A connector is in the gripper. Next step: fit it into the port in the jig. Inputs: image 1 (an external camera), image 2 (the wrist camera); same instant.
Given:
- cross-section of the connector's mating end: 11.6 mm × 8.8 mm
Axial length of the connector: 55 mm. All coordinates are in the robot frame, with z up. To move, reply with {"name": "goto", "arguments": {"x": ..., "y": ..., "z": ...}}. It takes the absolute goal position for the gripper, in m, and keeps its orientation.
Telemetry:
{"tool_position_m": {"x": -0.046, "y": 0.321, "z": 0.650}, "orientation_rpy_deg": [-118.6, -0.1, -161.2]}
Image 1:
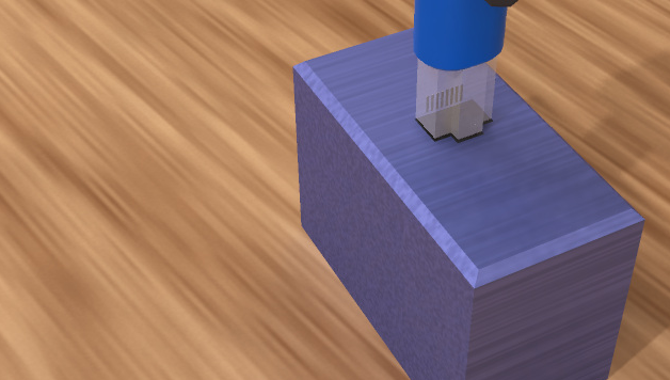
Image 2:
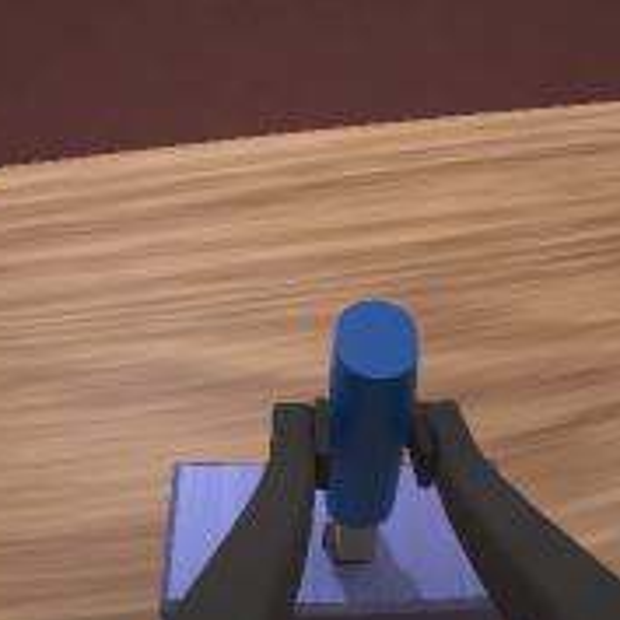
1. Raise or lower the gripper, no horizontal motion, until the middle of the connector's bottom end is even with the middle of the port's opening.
{"name": "goto", "arguments": {"x": -0.046, "y": 0.321, "z": 0.650}}
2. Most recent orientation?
[-118.6, -0.1, -161.2]
